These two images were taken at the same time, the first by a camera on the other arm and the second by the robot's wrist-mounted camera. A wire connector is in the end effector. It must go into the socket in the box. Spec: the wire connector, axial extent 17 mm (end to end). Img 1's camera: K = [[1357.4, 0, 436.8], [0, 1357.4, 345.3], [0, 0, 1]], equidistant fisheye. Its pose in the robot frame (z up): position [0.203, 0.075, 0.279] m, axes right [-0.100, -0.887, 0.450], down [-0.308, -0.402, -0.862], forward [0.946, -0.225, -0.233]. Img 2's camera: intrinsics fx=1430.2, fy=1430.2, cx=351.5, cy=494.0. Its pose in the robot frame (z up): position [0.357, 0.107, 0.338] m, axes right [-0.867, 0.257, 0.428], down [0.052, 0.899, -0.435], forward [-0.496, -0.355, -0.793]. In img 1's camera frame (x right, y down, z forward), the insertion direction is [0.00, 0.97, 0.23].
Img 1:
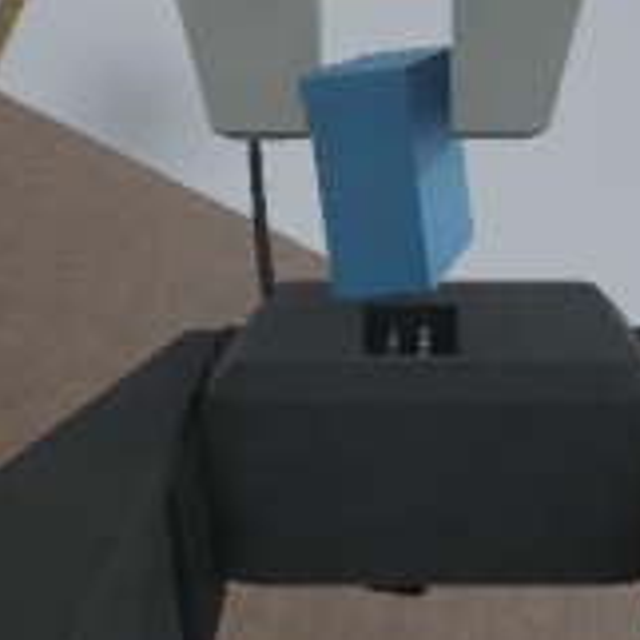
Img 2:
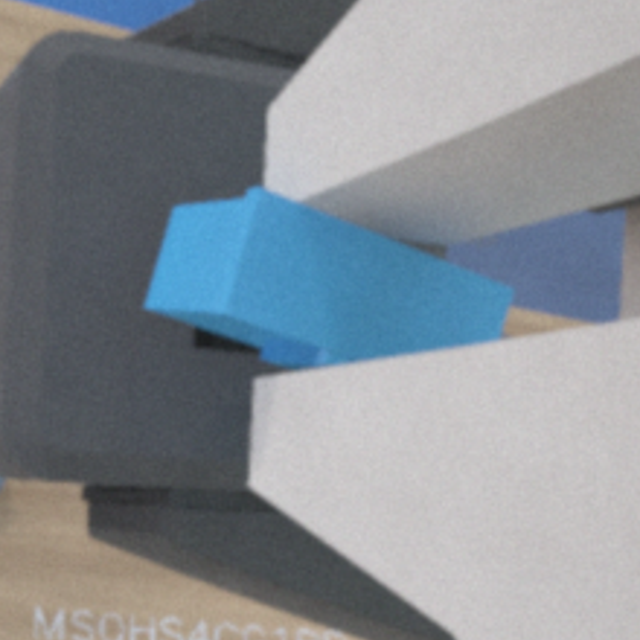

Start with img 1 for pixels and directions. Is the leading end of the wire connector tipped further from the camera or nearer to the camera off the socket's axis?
further
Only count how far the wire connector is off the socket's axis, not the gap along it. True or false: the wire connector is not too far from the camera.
False
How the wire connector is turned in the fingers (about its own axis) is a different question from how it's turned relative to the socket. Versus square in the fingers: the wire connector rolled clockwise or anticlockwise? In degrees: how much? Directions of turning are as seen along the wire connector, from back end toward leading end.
clockwise, 12°
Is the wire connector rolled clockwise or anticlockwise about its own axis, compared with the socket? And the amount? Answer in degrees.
clockwise, 12°
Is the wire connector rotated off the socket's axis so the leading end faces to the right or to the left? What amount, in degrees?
right, 7°
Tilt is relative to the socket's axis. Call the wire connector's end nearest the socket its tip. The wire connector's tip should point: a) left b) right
a
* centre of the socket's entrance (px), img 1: x=407, y=327
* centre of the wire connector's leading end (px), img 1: x=409, y=270
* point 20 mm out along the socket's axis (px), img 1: x=406, y=68
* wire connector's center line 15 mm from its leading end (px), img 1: x=385, y=85
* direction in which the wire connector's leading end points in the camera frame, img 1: [0.12, 0.95, 0.28]
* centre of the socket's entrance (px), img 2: x=307, y=309
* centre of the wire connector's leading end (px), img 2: x=267, y=296
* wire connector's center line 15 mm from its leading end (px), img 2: x=362, y=300
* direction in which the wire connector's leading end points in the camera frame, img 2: [-0.46, -0.14, 0.88]
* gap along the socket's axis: 3.7 mm
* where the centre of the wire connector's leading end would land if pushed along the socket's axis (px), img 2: x=249, y=302
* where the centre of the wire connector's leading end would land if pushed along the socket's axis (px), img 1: x=409, y=315
